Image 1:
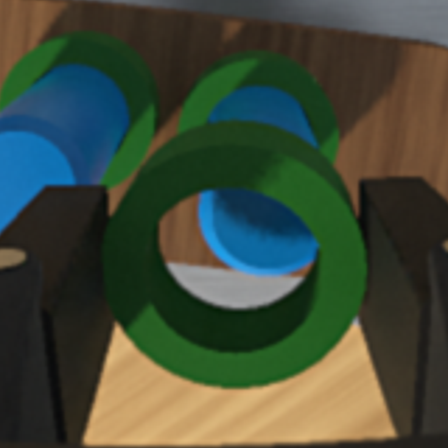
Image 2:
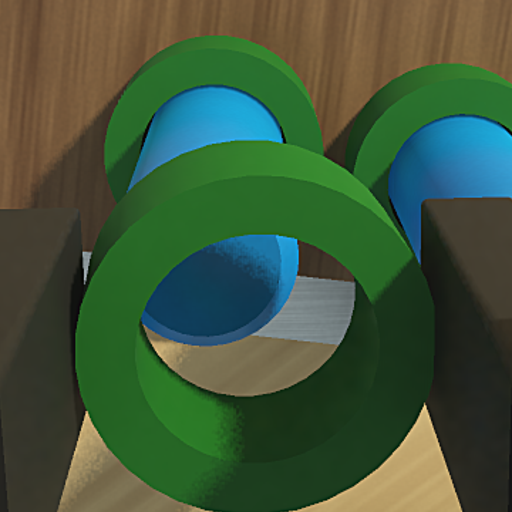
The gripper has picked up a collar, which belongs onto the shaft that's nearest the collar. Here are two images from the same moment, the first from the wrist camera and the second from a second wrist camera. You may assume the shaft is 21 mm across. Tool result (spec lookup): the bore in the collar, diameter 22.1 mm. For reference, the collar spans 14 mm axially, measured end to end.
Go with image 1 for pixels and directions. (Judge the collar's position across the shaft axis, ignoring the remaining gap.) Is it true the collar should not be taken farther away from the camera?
No

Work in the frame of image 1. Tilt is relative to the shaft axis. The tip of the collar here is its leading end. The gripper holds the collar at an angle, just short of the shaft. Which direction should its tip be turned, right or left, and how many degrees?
Left, 4 degrees

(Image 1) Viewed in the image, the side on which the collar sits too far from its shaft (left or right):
Left

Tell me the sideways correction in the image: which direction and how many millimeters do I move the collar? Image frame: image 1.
Right, 4.7 mm
